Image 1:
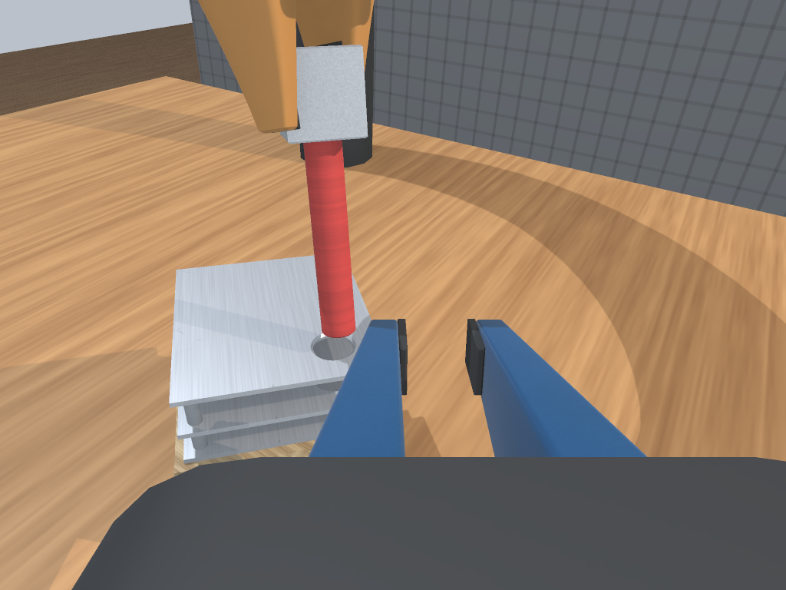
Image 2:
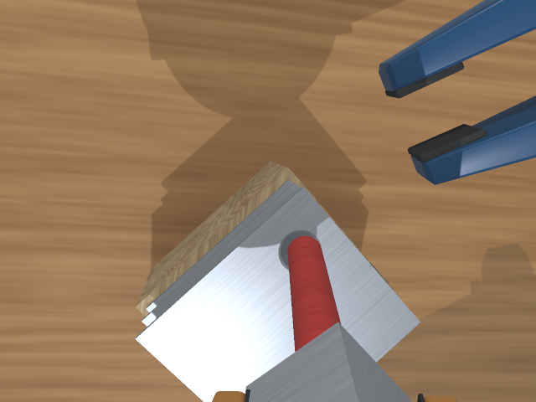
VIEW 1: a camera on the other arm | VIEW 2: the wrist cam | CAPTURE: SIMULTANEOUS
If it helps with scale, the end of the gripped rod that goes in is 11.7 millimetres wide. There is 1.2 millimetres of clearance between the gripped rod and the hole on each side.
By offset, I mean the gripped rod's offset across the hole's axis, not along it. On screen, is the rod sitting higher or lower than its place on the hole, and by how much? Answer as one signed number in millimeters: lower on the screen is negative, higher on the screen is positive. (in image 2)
+2 mm
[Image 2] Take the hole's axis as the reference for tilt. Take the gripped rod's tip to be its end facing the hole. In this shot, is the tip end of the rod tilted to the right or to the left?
It's tilted to the right.
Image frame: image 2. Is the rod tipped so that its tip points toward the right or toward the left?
Its tip points toward the right.
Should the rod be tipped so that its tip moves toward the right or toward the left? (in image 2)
Its tip should move toward the left.
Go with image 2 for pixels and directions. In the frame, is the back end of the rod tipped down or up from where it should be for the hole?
down
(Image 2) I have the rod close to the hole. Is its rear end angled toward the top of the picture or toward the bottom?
Bottom
